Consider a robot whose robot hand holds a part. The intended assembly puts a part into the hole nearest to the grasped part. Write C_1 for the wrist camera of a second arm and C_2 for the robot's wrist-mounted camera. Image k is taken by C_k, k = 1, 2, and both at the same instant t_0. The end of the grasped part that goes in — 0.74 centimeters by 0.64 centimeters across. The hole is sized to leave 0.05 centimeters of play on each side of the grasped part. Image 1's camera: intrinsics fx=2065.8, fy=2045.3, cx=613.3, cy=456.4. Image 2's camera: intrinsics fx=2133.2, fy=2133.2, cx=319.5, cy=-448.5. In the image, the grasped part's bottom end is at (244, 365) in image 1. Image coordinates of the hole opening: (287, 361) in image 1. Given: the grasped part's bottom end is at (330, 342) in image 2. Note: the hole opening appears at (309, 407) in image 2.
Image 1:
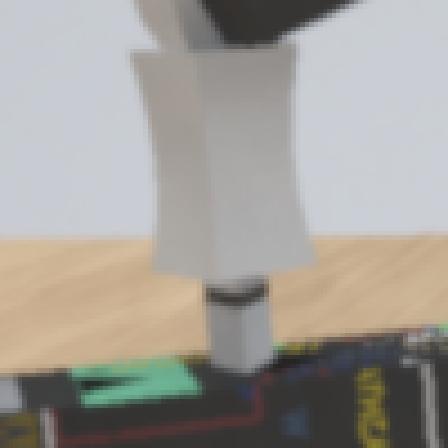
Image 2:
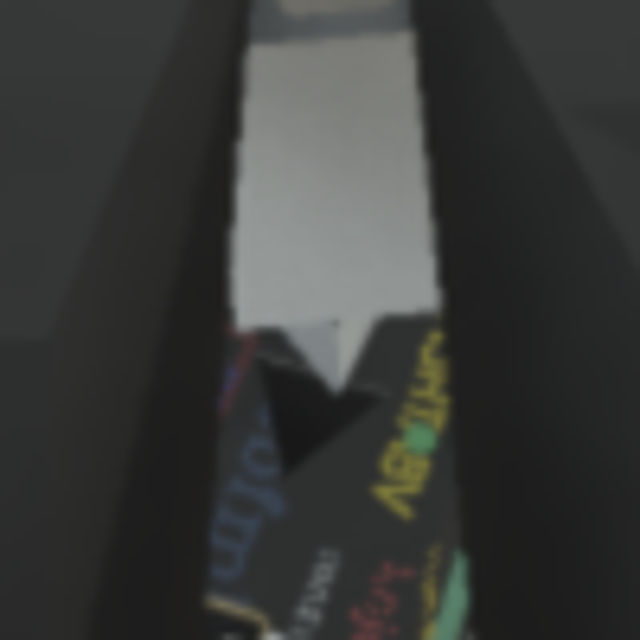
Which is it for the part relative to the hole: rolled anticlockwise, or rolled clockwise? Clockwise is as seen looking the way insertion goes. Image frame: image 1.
Anticlockwise

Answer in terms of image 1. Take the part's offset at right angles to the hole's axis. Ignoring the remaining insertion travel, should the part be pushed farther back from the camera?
Yes.

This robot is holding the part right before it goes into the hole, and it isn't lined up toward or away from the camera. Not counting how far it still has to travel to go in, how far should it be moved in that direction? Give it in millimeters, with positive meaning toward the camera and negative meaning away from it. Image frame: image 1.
-1.0 mm

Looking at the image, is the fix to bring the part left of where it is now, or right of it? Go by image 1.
The fix is to bring it right.
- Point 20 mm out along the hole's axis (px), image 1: (271, 190)
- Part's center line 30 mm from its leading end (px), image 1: (218, 104)
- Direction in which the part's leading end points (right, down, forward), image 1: [0.05, 0.96, 0.27]
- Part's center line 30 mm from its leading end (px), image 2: (328, 29)
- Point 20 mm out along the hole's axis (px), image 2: (308, 207)
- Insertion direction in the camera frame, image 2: [0.00, 0.83, 0.56]
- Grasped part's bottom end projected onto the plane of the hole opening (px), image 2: (330, 343)
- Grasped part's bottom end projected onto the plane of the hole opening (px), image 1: (244, 366)
